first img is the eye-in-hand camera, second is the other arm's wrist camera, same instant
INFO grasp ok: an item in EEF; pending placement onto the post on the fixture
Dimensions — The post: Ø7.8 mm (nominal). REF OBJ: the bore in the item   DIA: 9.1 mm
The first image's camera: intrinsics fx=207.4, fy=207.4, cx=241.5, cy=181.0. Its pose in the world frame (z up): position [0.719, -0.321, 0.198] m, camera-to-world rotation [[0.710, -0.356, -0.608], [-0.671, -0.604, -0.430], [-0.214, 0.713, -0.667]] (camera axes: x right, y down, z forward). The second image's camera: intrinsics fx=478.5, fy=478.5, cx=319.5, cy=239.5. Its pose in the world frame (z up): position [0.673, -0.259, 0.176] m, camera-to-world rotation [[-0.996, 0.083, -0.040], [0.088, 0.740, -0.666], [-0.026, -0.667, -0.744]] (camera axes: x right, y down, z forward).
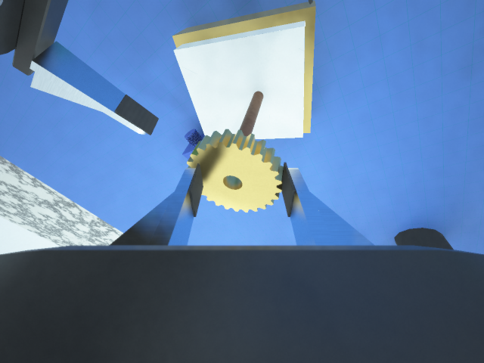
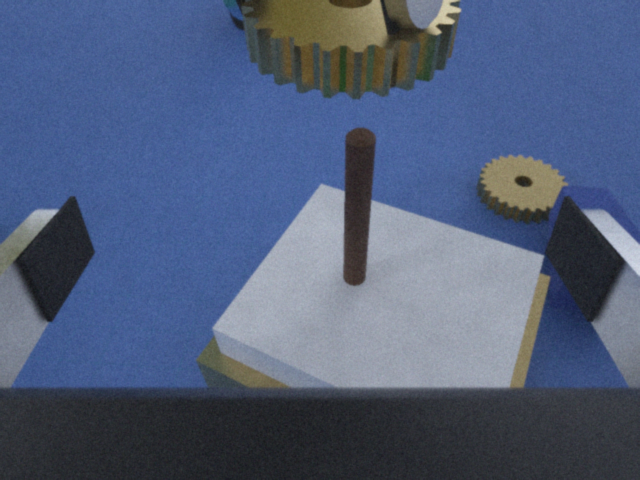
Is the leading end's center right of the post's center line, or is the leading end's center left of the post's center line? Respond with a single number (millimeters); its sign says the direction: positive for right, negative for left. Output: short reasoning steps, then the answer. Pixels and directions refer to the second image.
Leading end at [348, 43], post at [360, 133]
Gap along the axis ≈ 23.1 mm
Pushed straight on, it lands at [347, 132]
Its miss has a component of 13.8 px left
Scale that way ≈ 3.97 px/mm
Offset = 13.8 / 3.97 = 3.5 mm
So: -3.5
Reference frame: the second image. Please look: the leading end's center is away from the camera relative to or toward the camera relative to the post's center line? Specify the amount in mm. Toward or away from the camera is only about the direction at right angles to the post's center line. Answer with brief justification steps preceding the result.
The second image: leading end at [348, 43], post at [360, 133]
The first image: leading end at [237, 169], post at [241, 142]
Let g be the gap along the axis, d the offset away from the second image's camera, and s the offset to the right in the second image
s ≈ -3.5 mm
In the second image it looks 19.1 mm out along the axis: 0.81 g + 0.58 d + 0.01 s = 19.1
In the first image it looks 2.6 mm across the axis (right is positive): 0.78 d - 0.63 s = 2.6
Solving: g = 23.3 mm, d = 0.5 mm
So: away, 0.5 mm
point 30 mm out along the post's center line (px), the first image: [227, 180]
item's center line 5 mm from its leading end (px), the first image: [234, 176]
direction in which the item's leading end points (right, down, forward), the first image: [0.23, -0.71, 0.67]
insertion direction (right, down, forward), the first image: [0.21, -0.71, 0.67]
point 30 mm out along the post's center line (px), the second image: [366, 11]
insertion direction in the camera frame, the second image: [0.03, 0.67, 0.74]
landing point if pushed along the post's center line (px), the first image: [247, 141]
